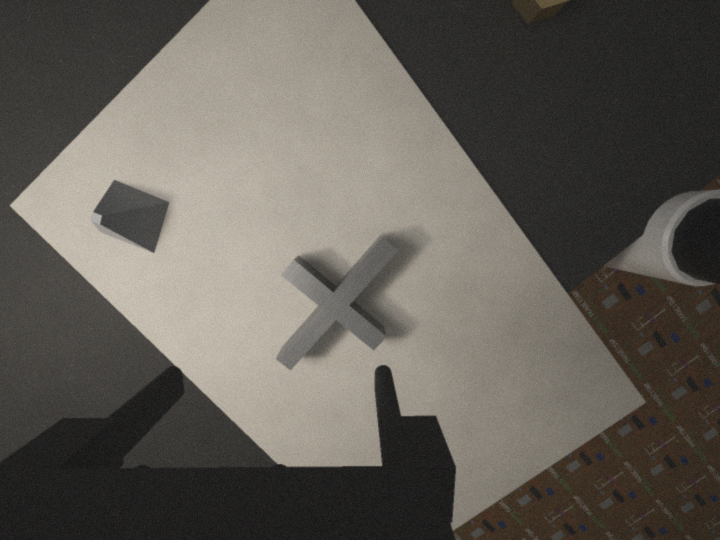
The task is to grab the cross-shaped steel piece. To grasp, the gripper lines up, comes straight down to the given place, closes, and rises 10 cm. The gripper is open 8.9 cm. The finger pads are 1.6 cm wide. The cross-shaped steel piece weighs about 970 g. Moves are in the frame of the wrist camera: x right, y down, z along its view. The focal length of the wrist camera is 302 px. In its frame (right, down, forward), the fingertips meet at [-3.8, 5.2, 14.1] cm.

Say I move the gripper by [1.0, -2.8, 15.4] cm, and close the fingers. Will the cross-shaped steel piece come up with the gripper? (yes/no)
yes
